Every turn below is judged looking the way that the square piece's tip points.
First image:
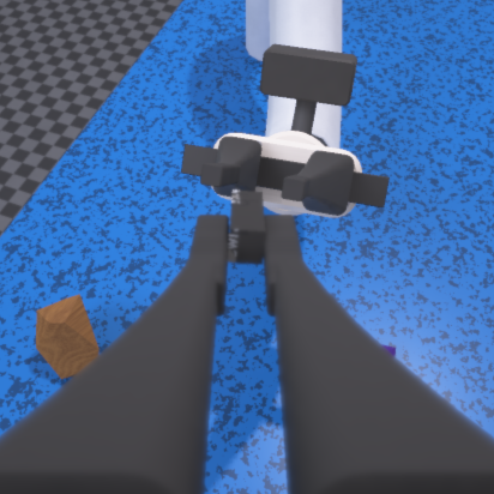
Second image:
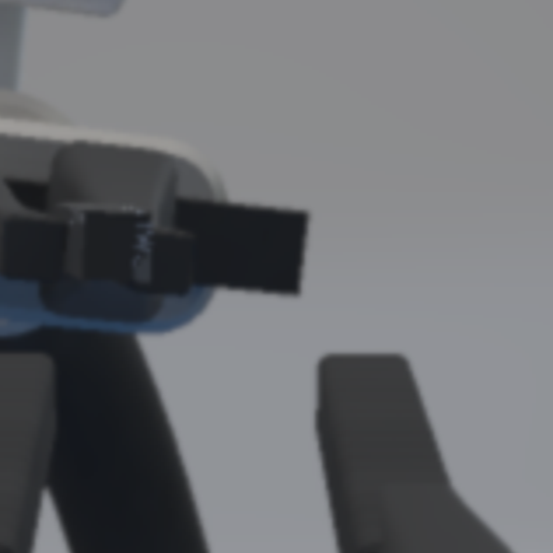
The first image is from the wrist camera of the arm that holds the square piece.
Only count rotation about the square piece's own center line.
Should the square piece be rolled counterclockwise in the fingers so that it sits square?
yes
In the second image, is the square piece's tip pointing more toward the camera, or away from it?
toward
